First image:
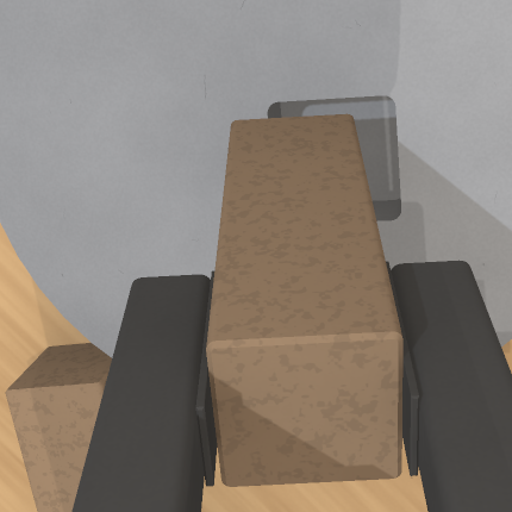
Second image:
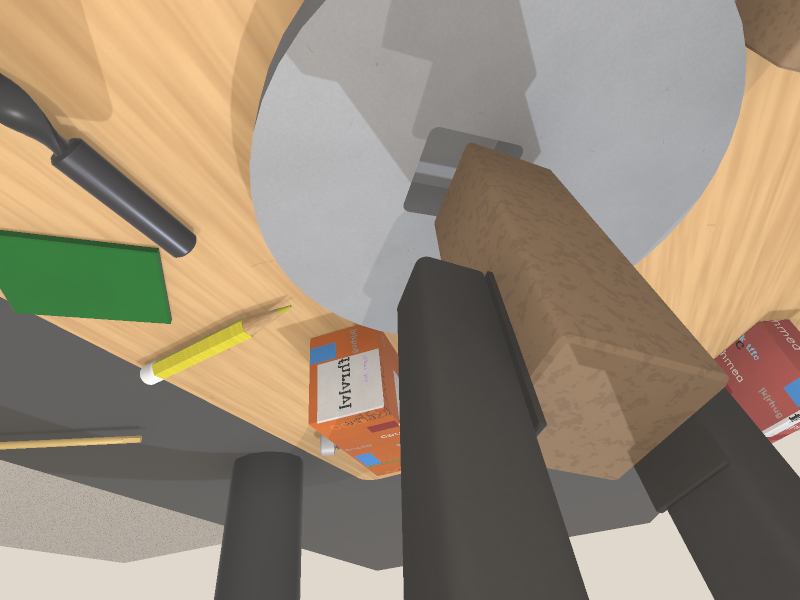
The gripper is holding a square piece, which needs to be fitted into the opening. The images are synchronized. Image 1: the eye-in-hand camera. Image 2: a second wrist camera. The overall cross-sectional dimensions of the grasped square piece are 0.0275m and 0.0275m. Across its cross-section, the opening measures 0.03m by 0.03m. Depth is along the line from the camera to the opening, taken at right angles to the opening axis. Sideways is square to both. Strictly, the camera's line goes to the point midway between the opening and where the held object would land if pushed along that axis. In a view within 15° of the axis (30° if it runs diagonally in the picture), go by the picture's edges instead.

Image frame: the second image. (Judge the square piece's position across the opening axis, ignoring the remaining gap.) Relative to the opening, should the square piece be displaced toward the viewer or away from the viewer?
Toward the viewer
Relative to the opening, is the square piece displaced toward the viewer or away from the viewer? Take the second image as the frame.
Away from the viewer
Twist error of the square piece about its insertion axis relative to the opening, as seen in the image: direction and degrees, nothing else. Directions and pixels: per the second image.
clockwise 3°
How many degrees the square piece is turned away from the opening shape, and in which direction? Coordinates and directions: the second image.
3° clockwise
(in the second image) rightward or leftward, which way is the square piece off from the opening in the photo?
rightward
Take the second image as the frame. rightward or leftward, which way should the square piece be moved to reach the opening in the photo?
leftward
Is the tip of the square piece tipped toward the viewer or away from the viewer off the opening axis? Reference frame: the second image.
Away
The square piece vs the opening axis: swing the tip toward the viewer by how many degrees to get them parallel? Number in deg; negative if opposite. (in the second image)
+15
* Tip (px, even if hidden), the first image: [294, 171]
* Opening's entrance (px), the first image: [334, 161]
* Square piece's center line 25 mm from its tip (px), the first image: [297, 224]
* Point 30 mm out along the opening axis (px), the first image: [318, 196]
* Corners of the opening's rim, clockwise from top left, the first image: [266, 102], [395, 94], [402, 220], [277, 224]
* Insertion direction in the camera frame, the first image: [0.16, -0.27, 0.95]
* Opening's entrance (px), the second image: [460, 180]
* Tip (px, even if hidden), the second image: [490, 198]
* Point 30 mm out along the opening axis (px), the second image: [483, 246]
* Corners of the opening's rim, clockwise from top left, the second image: [432, 125], [526, 146], [483, 223], [401, 210]
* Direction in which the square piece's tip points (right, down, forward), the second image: [-0.02, -0.60, 0.80]
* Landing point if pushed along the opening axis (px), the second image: [485, 184]
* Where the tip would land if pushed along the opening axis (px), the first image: [299, 164]
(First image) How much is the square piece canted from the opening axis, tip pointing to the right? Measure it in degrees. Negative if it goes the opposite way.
-14
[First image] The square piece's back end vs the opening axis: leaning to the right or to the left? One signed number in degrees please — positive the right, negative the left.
+14
